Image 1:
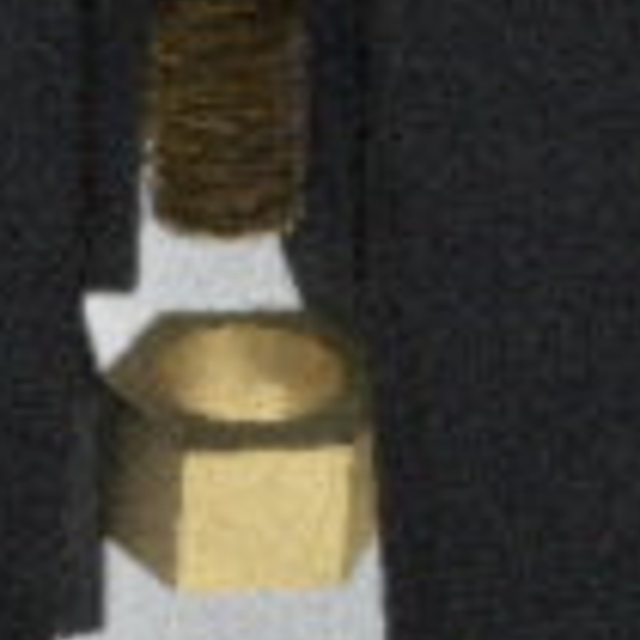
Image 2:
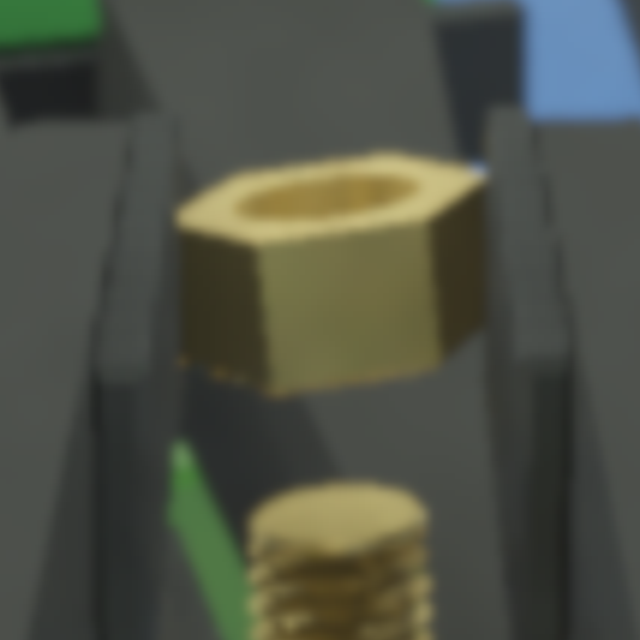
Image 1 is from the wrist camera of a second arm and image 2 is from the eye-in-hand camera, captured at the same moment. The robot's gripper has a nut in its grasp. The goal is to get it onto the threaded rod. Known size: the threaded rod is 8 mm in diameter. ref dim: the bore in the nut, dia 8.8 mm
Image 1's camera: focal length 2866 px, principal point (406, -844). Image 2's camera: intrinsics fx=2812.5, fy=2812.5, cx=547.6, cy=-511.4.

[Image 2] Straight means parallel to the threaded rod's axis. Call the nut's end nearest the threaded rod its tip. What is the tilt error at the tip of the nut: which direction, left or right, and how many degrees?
Right, 4°
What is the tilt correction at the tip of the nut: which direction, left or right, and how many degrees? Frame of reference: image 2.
Left, 4°
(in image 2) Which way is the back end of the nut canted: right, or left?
It's canted left.
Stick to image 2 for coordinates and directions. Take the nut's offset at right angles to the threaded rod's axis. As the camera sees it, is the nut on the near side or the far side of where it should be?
the far side
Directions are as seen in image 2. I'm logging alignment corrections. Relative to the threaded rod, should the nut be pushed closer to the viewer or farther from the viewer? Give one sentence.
It should be pushed closer to the viewer.
